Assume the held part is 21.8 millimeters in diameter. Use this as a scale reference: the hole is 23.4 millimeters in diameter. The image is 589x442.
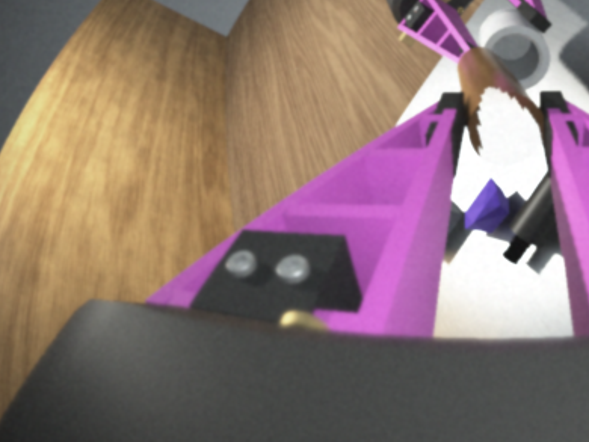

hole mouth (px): [515, 59]
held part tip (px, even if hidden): [479, 68]
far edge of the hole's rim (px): [517, 81]
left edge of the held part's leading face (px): [459, 71]
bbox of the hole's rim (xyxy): [491, 36, 539, 81]
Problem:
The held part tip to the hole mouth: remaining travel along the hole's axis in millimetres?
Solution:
Unclear from this far: about 0 to 16 mm. A closer look would help.
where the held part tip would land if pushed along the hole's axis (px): [479, 66]
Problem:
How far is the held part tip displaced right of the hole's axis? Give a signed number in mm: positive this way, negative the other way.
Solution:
-18.0
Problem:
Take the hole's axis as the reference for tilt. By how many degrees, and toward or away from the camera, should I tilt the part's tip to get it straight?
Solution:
5 degrees, toward the camera.
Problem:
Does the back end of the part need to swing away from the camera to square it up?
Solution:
Yes
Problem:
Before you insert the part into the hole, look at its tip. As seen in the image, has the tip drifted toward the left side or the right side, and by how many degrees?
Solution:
The left side, 6 degrees
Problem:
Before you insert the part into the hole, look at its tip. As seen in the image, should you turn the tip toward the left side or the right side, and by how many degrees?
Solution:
The right side, 6 degrees
